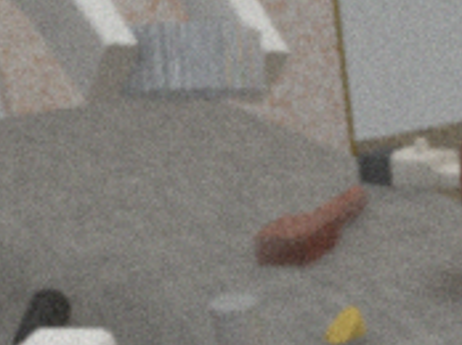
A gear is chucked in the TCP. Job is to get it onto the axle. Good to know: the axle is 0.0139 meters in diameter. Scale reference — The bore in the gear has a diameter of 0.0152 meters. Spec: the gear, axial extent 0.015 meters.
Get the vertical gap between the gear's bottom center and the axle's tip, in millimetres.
56.2 mm
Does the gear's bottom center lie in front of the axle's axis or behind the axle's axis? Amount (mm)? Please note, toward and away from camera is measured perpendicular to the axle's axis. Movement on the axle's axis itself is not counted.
behind, 0.2 mm
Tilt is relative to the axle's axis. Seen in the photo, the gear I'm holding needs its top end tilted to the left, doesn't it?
Yes
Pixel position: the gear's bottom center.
[191, 94]
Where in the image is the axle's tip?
[233, 301]
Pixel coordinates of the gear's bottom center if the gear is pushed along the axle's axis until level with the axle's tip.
[231, 302]
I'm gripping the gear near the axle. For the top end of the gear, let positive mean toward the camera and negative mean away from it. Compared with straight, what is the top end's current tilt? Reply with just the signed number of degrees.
-12.7
